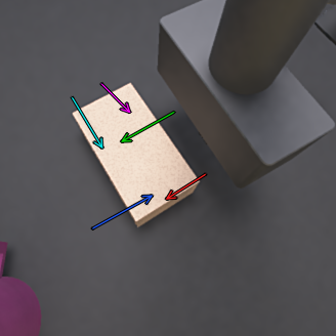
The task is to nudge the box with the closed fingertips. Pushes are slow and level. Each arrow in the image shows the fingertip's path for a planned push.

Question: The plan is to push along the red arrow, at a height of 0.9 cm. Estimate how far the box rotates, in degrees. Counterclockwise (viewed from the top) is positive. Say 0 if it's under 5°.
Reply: -24
